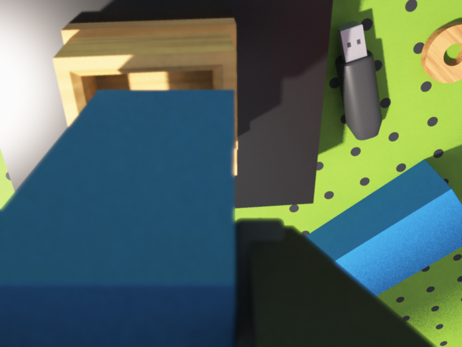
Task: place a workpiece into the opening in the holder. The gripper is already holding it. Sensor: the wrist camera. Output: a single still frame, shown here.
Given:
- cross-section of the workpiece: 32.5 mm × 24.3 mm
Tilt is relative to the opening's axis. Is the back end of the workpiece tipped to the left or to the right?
left
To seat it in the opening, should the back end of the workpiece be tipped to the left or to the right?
right
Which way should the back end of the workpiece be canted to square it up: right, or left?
It should be canted right.
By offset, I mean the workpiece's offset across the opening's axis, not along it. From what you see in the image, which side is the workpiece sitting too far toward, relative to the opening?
The right
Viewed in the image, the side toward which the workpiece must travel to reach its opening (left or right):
Left
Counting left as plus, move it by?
4.7 mm
